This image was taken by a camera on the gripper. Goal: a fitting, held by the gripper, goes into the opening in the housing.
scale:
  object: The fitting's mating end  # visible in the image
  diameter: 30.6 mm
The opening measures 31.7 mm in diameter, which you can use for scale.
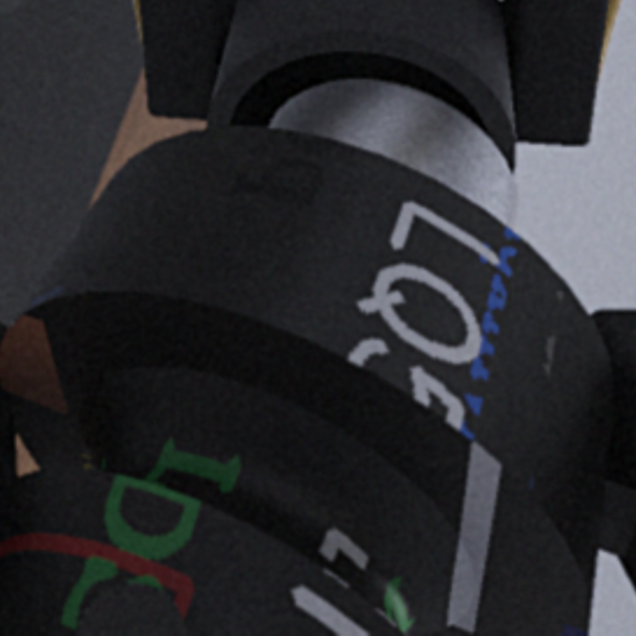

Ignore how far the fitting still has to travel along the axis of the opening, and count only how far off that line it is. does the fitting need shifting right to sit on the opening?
no

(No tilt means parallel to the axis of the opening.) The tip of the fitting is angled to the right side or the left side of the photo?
It is angled to the right side.

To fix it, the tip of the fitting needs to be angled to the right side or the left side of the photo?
It needs to be angled to the left side.
